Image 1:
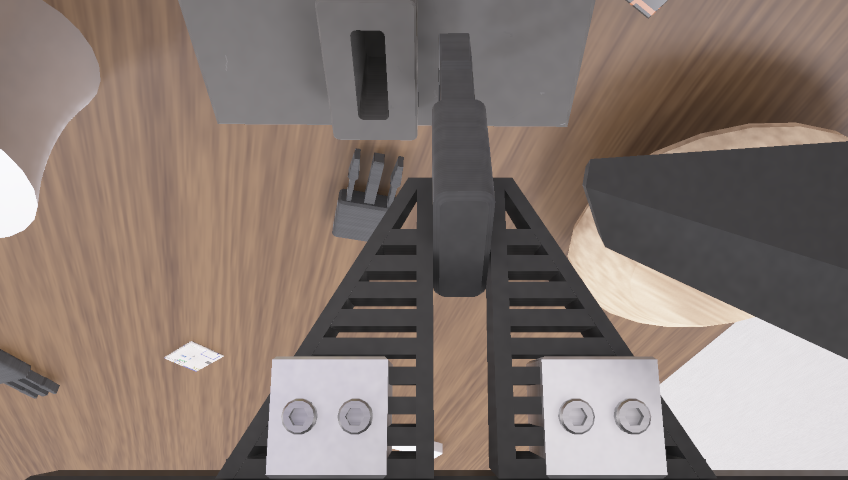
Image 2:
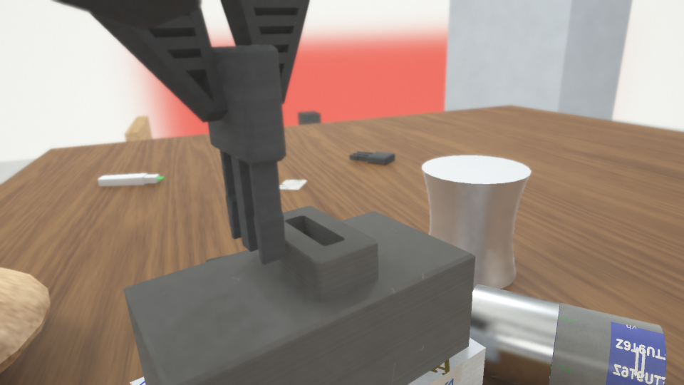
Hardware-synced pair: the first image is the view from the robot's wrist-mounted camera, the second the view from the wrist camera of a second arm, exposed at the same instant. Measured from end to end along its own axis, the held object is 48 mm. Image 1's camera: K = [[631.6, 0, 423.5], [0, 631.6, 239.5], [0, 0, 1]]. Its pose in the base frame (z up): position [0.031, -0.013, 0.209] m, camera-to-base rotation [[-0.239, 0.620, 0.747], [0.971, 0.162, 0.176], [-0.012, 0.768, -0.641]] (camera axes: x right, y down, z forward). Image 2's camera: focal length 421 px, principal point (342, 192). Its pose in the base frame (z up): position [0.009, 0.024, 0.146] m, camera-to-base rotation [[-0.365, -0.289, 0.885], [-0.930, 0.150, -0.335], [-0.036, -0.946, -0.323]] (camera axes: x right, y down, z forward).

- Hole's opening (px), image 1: (370, 78)
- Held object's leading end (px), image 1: (452, 75)
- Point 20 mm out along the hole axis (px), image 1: (363, 142)
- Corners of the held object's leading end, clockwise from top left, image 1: (438, 33), (469, 33), (465, 113), (437, 113)
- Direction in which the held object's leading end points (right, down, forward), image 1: [0.00, -0.76, 0.65]
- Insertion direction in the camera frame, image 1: [0.01, -0.77, 0.64]
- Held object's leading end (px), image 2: (257, 246)
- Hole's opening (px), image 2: (313, 229)
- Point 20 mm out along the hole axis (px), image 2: (308, 159)
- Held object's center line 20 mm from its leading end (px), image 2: (248, 170)
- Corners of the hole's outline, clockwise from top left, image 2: (283, 220), (303, 214), (346, 239), (324, 246)
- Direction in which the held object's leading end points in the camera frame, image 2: [0.04, 0.94, 0.34]
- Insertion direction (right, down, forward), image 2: [0.04, 0.95, 0.32]
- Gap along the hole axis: 0.0007 m
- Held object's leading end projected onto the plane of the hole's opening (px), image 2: (257, 248)
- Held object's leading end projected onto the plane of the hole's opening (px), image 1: (452, 73)

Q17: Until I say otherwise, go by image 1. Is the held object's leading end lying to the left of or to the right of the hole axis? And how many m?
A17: 0.0170 m right

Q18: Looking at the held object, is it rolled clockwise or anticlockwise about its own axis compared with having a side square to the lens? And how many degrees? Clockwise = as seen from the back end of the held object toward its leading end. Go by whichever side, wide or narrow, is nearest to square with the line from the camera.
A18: 4 degrees clockwise

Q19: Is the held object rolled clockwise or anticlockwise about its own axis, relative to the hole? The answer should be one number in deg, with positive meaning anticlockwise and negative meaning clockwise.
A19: 1

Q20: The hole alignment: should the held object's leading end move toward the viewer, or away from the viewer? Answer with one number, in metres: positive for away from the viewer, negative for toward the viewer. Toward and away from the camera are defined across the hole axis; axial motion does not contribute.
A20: 0.0021

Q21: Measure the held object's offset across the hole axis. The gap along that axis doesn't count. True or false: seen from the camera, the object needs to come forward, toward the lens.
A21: False

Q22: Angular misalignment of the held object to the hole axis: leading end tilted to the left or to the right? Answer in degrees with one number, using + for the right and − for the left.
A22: -1

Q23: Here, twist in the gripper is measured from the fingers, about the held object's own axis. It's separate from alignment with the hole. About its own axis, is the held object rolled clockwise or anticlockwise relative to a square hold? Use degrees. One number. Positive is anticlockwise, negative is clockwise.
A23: 1

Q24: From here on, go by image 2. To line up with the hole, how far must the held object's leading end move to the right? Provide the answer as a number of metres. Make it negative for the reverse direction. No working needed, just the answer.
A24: 0.0148

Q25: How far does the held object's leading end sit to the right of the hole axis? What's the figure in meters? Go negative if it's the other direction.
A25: -0.0148
